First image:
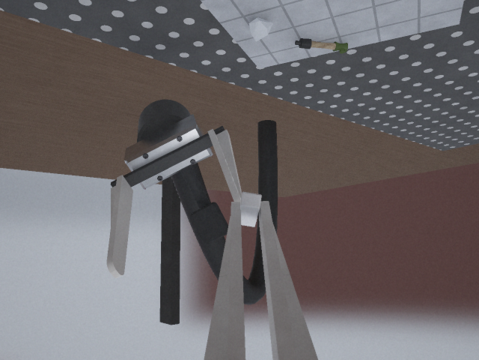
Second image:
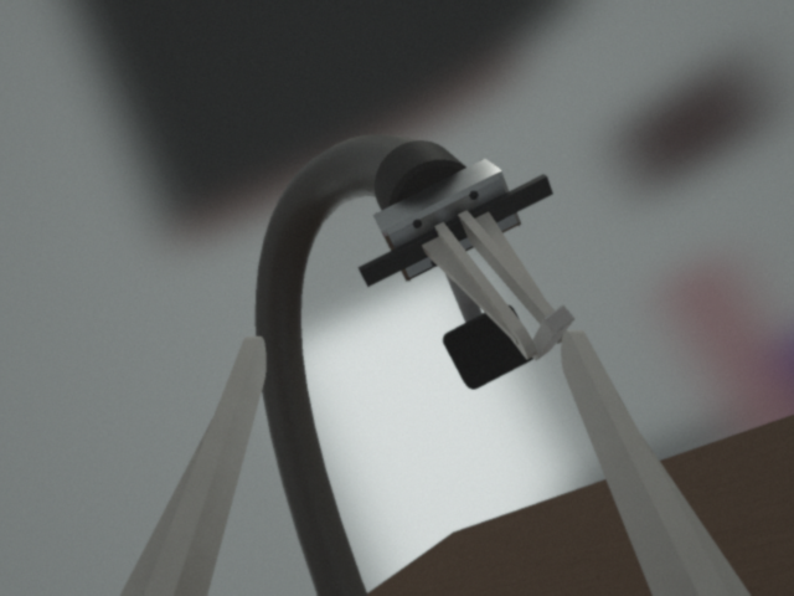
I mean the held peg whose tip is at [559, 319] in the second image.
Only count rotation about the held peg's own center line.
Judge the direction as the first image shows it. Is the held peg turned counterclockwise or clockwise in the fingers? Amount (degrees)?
10 deg clockwise
